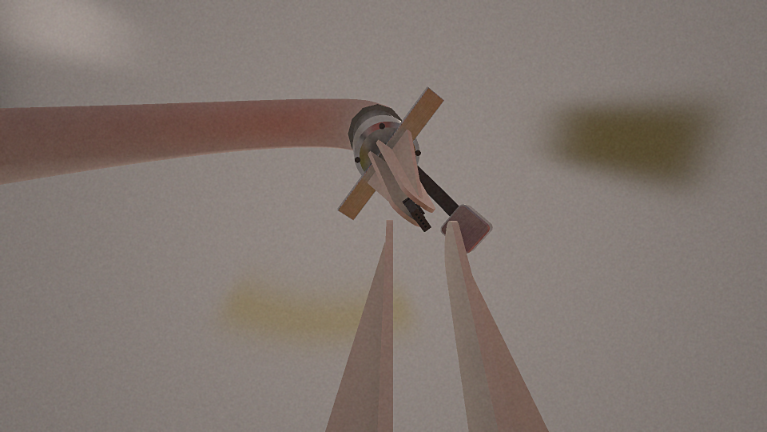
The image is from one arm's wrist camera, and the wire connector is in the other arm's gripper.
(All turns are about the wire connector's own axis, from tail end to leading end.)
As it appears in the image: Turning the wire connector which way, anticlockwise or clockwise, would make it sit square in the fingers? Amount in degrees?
anticlockwise, 18°
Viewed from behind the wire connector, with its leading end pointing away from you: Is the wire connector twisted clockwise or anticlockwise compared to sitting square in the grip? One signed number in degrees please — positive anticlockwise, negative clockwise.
18
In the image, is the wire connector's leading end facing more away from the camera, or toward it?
toward
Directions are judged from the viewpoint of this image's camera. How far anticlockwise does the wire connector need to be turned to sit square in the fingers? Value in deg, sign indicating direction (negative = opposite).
18
